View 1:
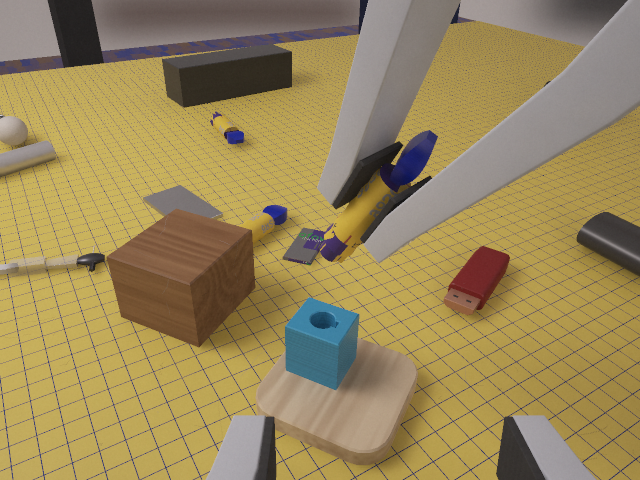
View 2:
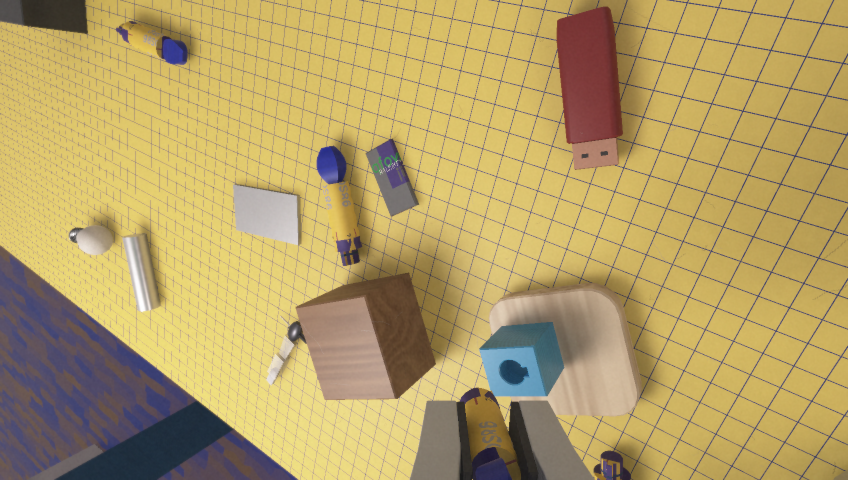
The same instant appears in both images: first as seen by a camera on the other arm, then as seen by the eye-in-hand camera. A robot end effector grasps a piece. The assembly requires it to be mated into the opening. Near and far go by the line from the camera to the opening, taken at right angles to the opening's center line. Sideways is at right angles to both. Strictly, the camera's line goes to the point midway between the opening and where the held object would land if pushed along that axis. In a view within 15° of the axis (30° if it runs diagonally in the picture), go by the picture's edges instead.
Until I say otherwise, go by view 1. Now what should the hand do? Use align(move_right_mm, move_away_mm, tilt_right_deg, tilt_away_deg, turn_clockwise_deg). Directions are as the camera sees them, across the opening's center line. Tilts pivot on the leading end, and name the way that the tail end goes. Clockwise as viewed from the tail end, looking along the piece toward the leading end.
align(-1.5, -3.7, -29, 14, 8)
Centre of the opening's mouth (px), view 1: (322, 319)
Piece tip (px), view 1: (329, 252)
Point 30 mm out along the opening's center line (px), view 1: (325, 249)
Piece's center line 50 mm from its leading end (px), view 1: (421, 149)
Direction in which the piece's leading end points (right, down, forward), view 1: [-0.49, 0.58, 0.65]
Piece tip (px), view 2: (476, 399)
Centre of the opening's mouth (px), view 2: (511, 372)
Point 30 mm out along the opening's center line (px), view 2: (475, 418)
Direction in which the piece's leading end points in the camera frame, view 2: [0.00, -0.09, 1.00]
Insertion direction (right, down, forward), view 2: [0.51, -0.22, 0.83]
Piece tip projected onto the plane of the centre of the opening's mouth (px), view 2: (508, 361)
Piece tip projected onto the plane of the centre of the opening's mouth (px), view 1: (327, 312)
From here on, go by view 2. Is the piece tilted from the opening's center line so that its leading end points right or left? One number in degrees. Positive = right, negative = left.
-20.4
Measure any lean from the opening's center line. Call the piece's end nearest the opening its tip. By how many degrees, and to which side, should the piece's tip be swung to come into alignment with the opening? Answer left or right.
20.4 degrees, right
